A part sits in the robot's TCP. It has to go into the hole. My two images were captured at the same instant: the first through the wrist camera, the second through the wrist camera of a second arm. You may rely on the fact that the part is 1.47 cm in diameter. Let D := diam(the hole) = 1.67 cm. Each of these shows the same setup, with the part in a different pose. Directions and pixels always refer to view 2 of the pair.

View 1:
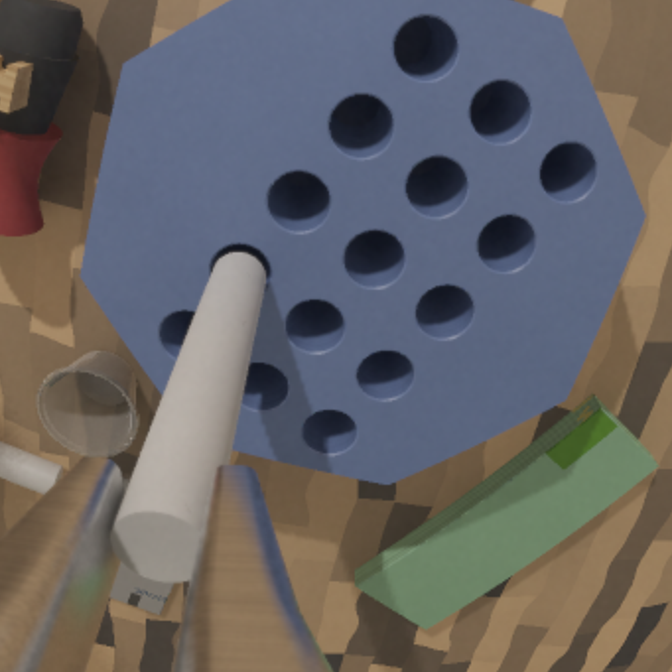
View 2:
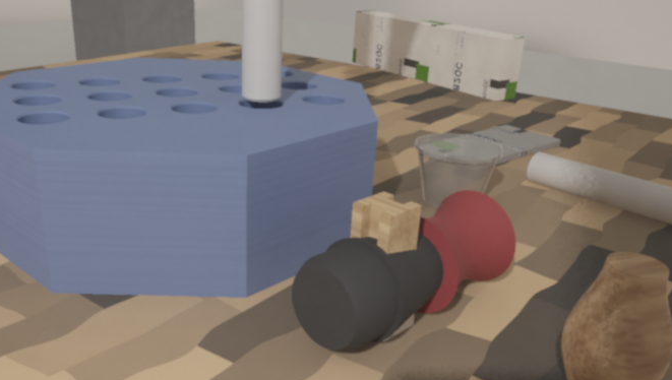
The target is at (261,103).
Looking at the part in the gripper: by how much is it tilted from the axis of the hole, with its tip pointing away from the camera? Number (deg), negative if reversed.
0

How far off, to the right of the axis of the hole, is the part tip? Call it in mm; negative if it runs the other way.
0.0

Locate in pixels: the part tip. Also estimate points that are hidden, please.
(261,97)

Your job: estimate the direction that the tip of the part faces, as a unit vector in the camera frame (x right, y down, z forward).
[-0.04, 0.91, 0.42]

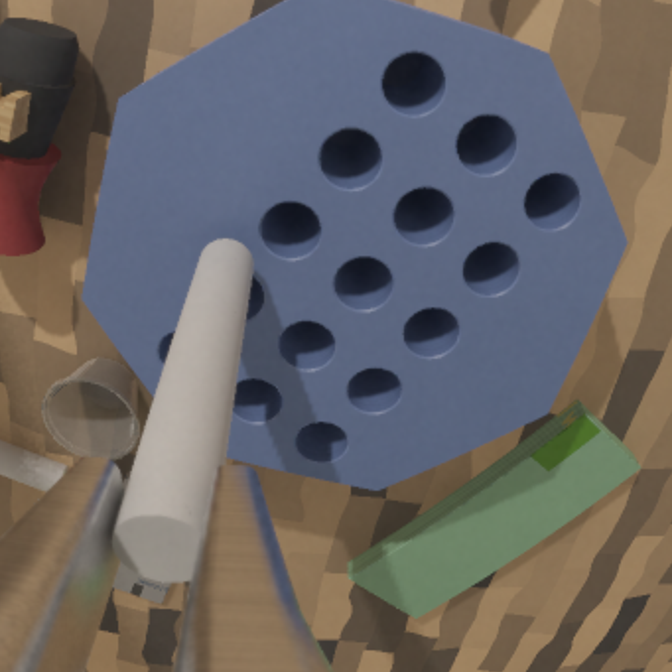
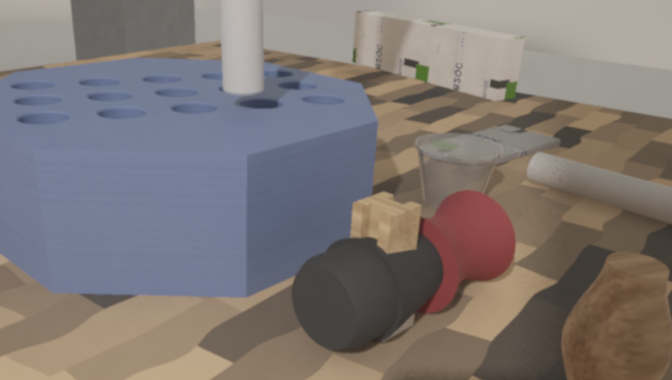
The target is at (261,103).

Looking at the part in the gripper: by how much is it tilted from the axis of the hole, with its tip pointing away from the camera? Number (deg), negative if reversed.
-1

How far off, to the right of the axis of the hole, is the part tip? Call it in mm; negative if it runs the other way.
-6.6

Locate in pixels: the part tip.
(243,91)

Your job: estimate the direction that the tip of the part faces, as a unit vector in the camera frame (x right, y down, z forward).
[-0.01, 0.91, 0.41]

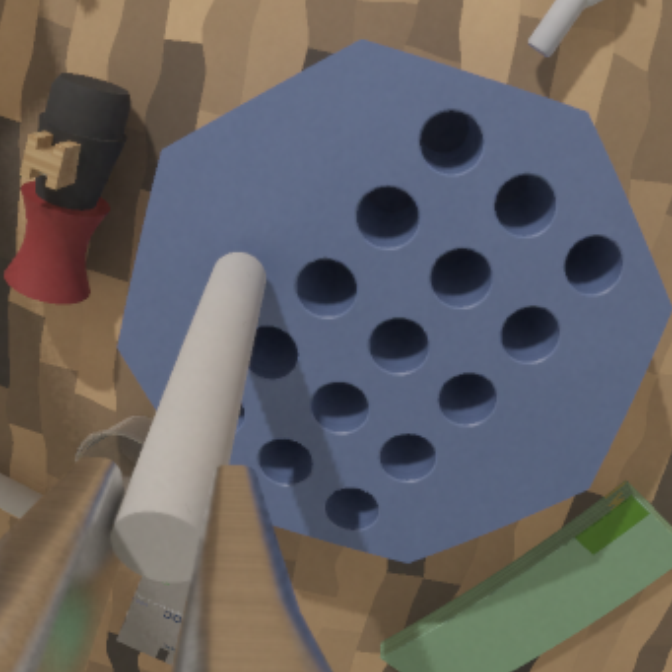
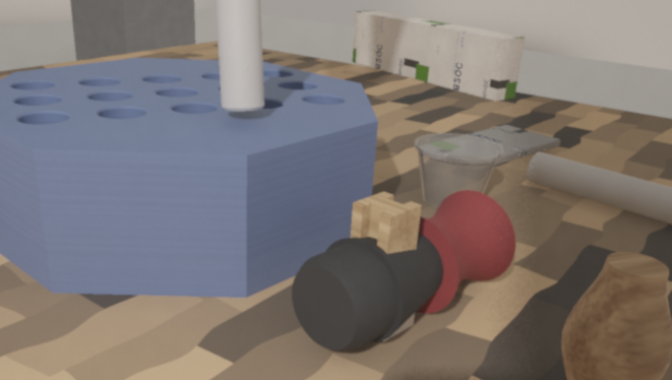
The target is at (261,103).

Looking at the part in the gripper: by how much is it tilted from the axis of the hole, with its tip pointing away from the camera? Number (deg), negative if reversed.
-8

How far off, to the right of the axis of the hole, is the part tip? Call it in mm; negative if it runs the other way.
-6.6

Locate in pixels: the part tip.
(243,108)

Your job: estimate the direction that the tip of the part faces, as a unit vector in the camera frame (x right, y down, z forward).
[0.02, 0.96, 0.30]

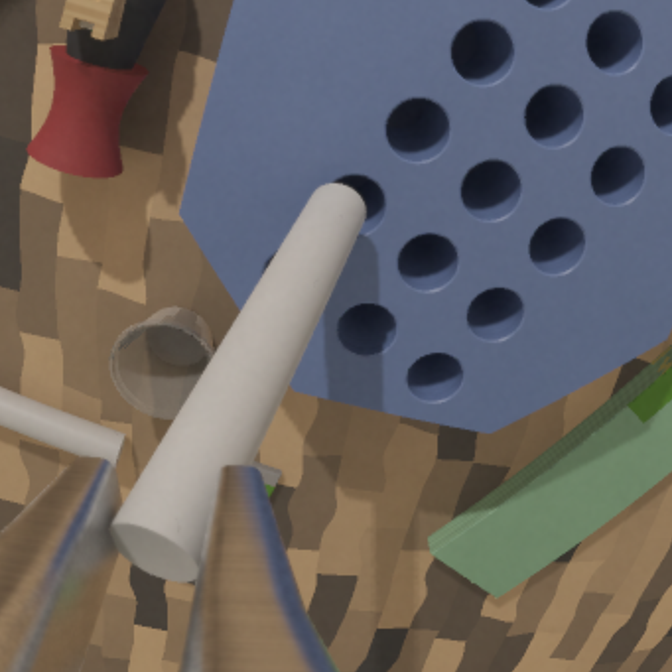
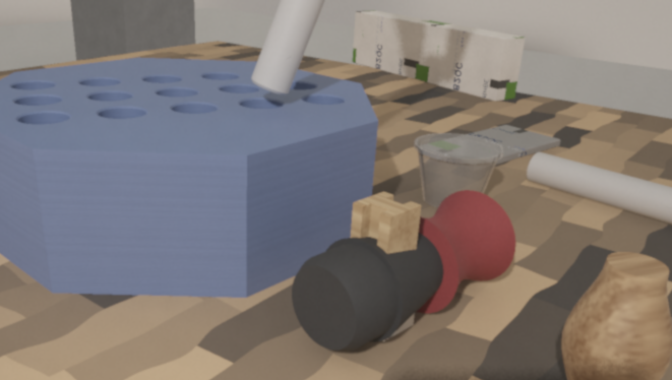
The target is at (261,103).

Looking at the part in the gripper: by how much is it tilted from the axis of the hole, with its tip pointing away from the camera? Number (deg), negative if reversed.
-3

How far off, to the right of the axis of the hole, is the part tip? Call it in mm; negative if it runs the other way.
2.7

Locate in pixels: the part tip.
(268,87)

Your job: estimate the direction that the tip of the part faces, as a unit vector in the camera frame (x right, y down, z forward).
[-0.38, 0.87, 0.33]

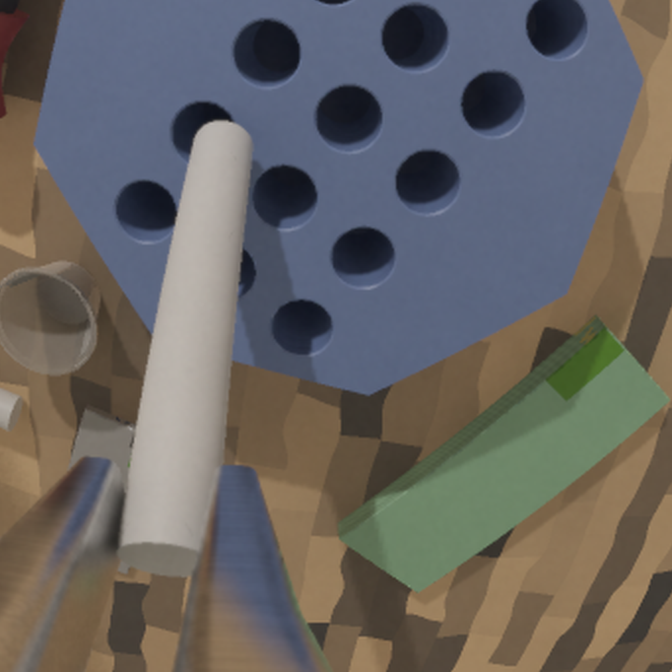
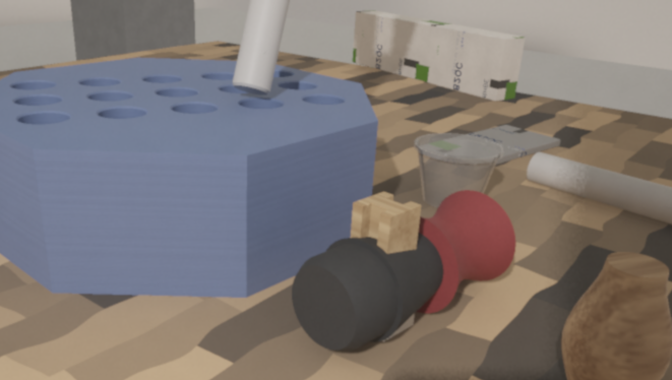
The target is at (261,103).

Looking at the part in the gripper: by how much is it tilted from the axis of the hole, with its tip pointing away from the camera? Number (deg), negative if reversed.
-22

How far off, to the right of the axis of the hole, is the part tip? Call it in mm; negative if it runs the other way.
-4.2

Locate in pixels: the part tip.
(250,90)

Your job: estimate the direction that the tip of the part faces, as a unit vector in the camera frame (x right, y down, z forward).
[-0.22, 0.98, 0.03]

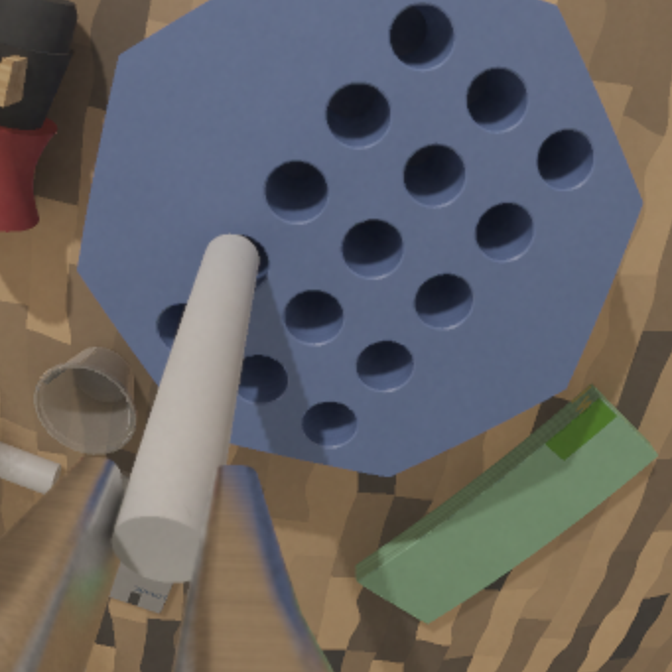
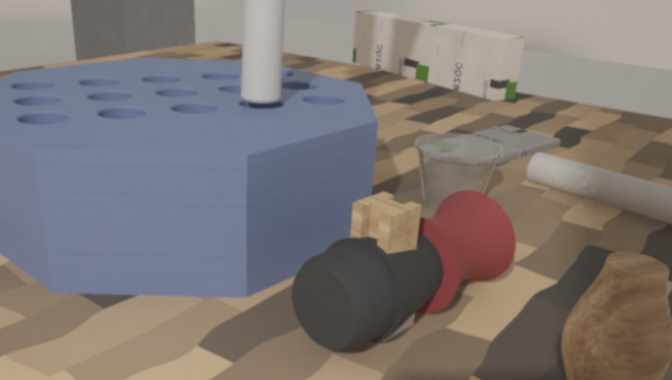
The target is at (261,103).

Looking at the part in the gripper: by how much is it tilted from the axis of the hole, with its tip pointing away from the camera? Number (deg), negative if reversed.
-3

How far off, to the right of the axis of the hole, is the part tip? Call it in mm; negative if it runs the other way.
-0.3

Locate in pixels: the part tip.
(260,99)

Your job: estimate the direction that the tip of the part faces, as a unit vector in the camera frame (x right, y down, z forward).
[-0.06, 0.93, 0.37]
